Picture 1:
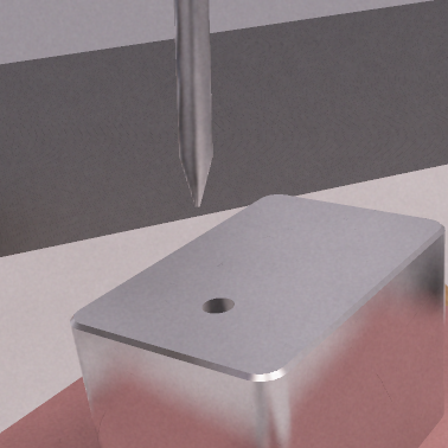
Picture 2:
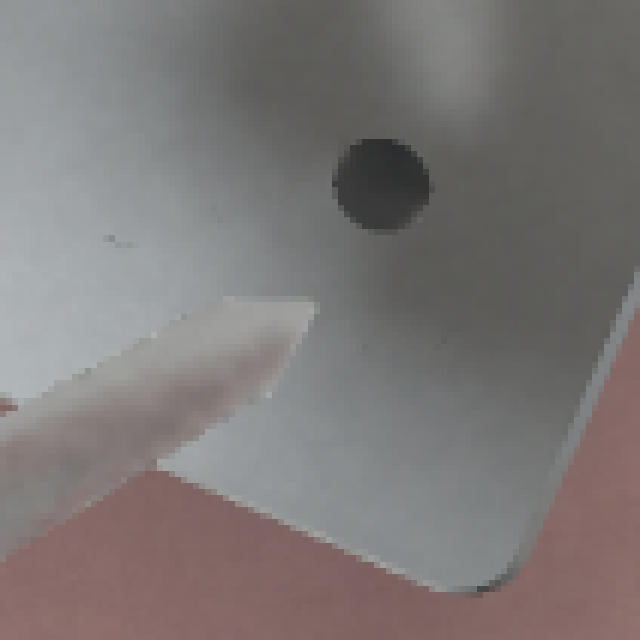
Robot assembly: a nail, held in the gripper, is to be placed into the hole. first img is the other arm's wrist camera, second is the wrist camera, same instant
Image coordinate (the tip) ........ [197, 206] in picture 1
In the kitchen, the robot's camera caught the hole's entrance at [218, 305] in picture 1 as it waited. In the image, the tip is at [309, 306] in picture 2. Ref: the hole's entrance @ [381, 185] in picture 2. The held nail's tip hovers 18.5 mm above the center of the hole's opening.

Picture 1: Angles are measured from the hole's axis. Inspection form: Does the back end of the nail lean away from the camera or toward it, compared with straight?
The back end leans 12° away from the camera.
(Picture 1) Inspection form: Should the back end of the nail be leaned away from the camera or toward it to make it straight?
The back end should be leaned 12° toward the camera.
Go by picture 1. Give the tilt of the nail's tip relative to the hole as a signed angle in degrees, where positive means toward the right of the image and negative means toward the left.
-6°
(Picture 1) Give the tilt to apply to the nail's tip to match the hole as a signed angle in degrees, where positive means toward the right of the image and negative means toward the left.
+6°
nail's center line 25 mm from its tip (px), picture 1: [192, 45]
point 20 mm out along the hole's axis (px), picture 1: [203, 197]
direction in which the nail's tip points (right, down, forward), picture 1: [-0.01, 0.95, 0.30]
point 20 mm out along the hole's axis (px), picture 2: [298, 295]
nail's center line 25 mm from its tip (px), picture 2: [54, 455]
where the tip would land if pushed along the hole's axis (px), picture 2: [385, 204]
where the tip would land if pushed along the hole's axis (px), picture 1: [211, 305]
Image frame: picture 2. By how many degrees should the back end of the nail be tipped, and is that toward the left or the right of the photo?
13°, toward the right.
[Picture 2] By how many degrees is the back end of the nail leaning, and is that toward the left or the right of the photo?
13°, toward the left.
